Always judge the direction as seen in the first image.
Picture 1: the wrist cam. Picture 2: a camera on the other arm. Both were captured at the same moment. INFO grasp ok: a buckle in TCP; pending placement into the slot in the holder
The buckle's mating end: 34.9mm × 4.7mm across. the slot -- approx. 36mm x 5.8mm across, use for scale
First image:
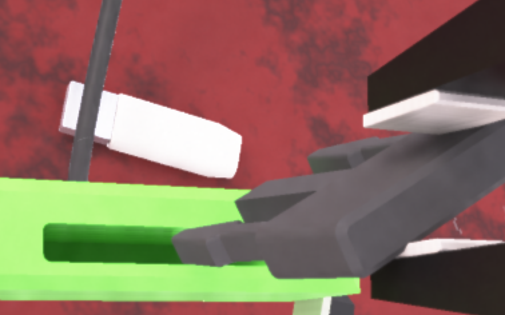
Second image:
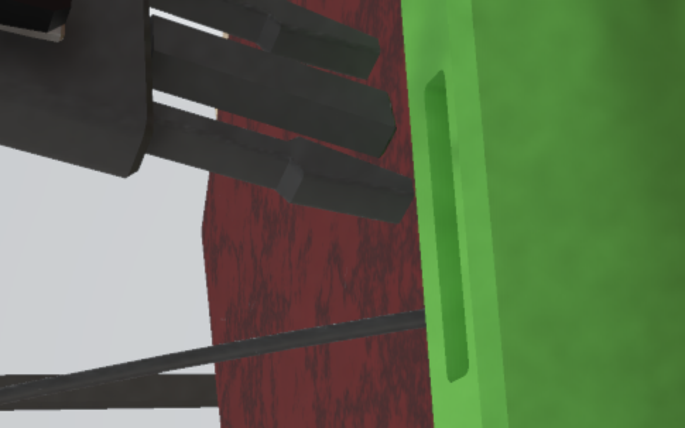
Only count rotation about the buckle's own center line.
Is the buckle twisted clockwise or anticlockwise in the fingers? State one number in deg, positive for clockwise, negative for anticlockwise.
-30
